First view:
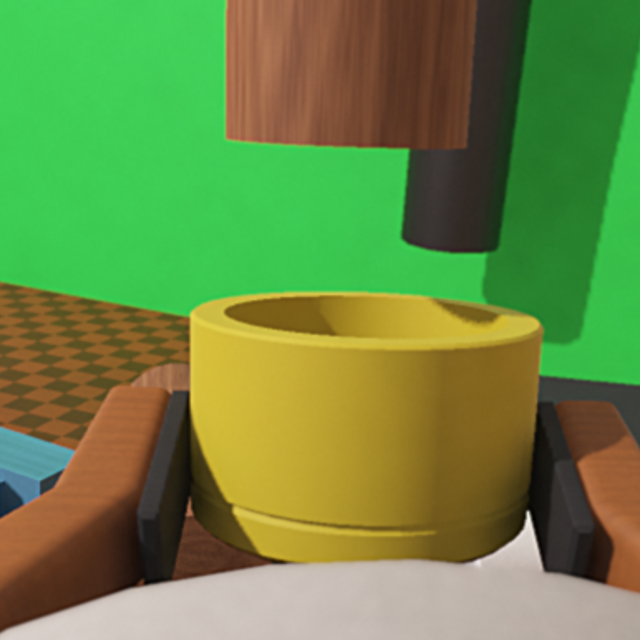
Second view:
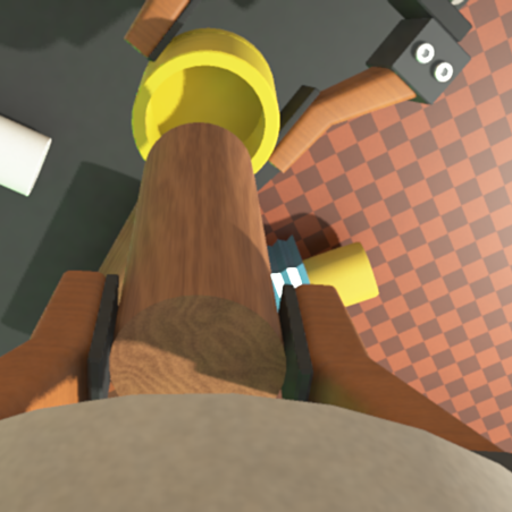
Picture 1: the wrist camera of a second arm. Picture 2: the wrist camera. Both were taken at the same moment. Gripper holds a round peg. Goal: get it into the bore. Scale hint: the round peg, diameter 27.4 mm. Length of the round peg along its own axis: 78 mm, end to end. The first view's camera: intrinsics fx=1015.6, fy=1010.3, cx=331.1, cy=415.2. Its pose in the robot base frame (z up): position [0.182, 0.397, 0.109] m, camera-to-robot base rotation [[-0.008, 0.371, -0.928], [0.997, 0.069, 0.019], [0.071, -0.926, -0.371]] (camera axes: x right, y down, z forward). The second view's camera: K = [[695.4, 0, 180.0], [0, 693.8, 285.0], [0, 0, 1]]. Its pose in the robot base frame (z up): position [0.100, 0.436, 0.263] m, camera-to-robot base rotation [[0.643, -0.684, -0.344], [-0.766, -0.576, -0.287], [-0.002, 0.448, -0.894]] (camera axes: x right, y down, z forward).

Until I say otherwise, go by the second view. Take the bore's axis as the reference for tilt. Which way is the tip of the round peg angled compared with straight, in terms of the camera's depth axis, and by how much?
Away from the camera, 3°
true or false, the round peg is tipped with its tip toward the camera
false
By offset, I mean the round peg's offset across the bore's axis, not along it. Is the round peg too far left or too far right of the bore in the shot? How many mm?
Left, 1 mm
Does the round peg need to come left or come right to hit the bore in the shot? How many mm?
Right, 1 mm
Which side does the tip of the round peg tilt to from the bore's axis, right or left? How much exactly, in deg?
2 deg left
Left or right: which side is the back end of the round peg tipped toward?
Right
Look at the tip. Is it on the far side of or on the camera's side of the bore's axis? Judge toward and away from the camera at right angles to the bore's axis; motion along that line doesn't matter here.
far side
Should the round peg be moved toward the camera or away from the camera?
toward the camera
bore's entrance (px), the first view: [366, 314]
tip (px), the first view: [345, 142]
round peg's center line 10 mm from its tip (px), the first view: [349, 49]
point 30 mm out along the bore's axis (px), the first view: [377, 36]
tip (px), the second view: [198, 175]
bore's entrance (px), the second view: [205, 125]
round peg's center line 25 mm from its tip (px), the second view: [198, 219]
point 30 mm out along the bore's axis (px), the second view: [201, 172]
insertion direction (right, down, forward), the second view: [0.06, -0.56, 0.83]
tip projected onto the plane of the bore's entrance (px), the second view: [200, 145]
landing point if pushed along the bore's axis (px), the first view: [340, 307]
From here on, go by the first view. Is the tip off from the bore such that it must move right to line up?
yes
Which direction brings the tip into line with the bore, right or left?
right
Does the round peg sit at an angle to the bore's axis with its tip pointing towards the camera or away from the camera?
away
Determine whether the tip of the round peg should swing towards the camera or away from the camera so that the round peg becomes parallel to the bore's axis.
towards
